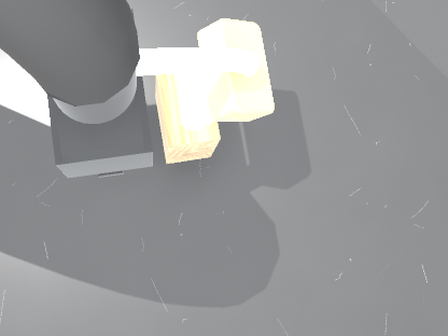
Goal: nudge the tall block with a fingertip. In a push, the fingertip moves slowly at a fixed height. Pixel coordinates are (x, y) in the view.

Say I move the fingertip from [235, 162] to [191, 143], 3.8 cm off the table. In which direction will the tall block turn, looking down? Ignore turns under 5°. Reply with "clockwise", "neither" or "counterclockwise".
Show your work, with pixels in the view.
In the view, it goes mostly left.
The center of mass is at [185, 115].
The push's line passes below the center of mass.
Pushing left, below the center of mass, turns it clockwise.
Answer: clockwise
